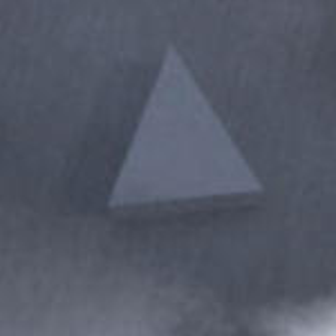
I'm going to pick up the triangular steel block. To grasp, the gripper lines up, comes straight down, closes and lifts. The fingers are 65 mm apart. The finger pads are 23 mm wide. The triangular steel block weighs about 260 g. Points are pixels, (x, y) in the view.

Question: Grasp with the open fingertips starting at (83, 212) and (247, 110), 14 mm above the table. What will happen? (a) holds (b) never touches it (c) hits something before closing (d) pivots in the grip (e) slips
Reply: a
